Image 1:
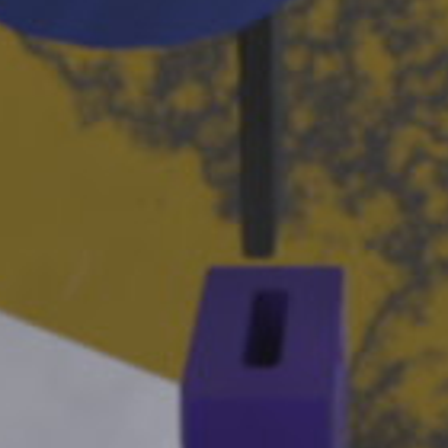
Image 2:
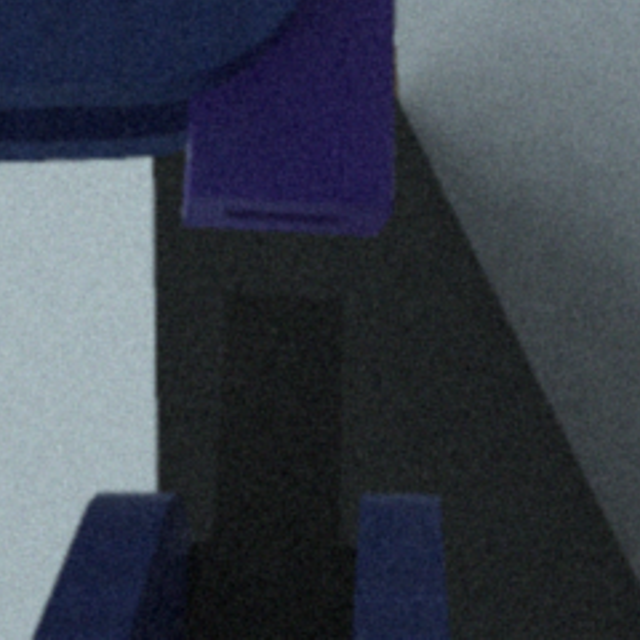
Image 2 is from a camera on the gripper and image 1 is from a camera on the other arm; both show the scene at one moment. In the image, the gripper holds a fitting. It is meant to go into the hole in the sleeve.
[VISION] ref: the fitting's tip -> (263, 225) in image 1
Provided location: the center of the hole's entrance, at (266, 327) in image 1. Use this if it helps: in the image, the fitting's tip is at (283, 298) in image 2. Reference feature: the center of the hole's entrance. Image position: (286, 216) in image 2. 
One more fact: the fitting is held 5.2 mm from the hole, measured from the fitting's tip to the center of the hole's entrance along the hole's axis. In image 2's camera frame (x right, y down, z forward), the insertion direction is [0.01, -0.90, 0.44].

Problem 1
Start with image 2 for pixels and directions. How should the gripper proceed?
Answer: It's lined up and straight, so push it straight in.
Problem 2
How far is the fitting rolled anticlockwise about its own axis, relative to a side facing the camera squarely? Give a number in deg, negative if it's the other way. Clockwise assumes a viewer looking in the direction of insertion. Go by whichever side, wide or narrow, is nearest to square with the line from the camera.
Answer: -6
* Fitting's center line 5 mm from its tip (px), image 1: (262, 124)
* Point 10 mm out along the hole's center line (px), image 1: (262, 128)
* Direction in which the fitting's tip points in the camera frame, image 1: [0.00, 0.97, 0.22]
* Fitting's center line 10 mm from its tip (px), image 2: (277, 465)
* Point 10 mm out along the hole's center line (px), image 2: (280, 376)
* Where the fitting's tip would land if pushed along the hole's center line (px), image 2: (286, 216)
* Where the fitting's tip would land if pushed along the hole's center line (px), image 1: (265, 327)
